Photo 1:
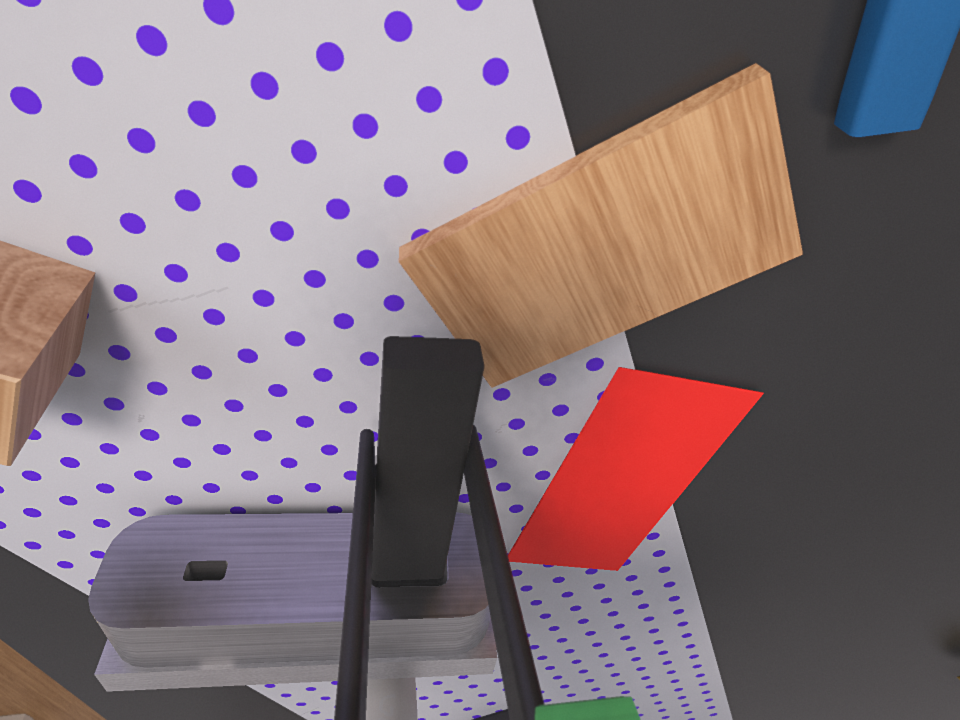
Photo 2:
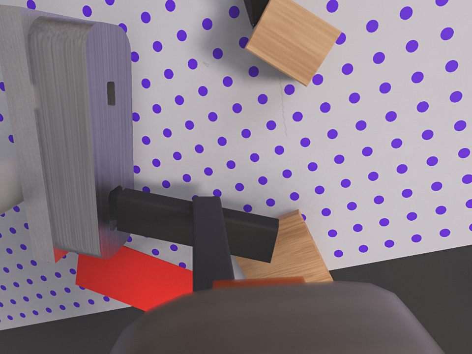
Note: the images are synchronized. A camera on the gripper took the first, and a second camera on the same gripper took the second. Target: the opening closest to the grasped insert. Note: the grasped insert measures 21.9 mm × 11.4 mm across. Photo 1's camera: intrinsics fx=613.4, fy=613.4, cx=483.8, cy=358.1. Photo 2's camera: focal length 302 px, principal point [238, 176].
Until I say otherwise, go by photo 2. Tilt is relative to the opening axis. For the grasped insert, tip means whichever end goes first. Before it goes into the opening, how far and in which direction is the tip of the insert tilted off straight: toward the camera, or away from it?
2.8° toward the camera

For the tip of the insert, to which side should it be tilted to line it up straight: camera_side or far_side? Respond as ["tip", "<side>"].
["tip", "far_side"]
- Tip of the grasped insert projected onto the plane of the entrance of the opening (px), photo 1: [407, 569]
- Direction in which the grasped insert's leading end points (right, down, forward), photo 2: [-0.98, -0.19, 0.07]

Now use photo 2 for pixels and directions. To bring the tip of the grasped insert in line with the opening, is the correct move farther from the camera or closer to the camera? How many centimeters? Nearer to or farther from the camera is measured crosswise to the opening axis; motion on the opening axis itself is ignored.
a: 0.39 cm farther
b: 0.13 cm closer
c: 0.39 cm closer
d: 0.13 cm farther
d

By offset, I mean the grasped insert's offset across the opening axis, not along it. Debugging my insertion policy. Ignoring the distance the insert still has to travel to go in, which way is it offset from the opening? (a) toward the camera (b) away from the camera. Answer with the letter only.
a

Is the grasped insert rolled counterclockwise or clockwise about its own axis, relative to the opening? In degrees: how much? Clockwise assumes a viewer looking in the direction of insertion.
2.1° counterclockwise
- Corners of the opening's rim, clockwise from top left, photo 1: [371, 548], [446, 547], [447, 584], [369, 586]
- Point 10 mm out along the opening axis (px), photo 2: [133, 211]
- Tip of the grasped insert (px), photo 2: [122, 209]
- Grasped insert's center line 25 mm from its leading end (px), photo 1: [413, 512]
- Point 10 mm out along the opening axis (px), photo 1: [410, 548]
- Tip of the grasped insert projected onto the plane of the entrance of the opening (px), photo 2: [115, 208]

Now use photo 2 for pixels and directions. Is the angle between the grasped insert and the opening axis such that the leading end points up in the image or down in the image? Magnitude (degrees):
1.1° up
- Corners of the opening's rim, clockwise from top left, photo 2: [108, 193], [121, 183], [123, 221], [110, 233]
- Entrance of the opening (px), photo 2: [116, 208]
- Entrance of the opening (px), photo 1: [409, 566]
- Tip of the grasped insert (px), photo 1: [407, 562]
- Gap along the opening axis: 0.39 cm

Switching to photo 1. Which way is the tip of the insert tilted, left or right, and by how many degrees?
Left, 2.3 degrees

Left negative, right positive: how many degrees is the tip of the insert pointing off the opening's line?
-2.3°
